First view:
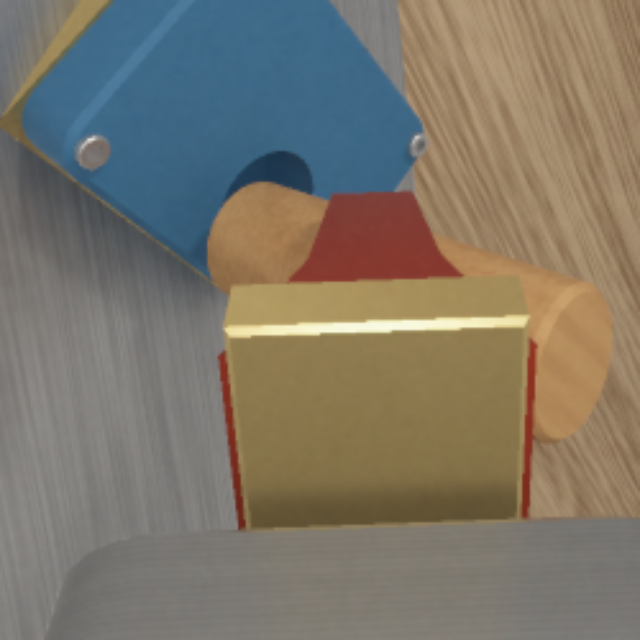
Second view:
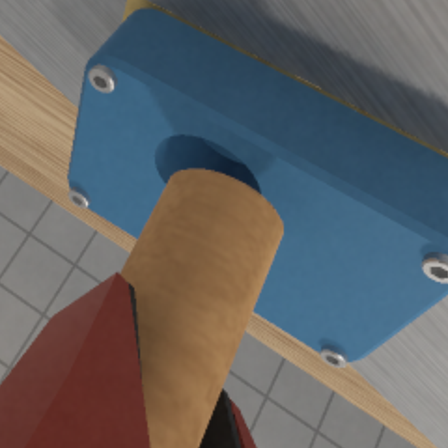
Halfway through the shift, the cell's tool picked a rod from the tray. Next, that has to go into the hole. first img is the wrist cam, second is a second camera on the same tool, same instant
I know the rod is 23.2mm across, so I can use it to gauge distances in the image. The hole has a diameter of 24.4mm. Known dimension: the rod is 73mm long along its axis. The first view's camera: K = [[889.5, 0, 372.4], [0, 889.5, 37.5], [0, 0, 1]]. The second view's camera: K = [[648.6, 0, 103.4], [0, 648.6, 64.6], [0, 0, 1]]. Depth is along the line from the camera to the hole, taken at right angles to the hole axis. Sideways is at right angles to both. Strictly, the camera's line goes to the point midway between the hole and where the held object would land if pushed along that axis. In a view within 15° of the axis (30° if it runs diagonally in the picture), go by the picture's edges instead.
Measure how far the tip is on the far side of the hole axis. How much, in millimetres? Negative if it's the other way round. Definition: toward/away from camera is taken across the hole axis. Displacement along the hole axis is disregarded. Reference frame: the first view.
-6.7
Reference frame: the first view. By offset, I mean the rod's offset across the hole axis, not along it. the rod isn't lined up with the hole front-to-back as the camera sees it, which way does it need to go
back, away from the camera
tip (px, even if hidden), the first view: [251, 238]
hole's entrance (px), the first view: [268, 205]
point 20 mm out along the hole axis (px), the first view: [328, 244]
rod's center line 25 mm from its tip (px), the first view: [339, 272]
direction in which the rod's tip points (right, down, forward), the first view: [-0.73, -0.09, 0.68]
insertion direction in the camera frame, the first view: [-0.67, -0.26, 0.69]
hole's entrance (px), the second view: [205, 178]
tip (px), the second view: [226, 202]
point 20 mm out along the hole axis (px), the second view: [161, 252]
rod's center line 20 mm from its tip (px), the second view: [183, 297]
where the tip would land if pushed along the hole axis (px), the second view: [242, 173]
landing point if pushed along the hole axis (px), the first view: [228, 222]
